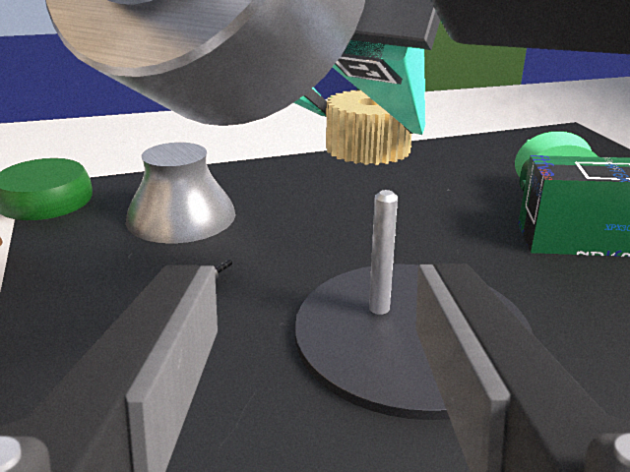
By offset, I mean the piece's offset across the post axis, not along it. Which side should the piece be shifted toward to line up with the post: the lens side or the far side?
the lens side
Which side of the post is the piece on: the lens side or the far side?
the far side
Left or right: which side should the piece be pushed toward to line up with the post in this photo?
right
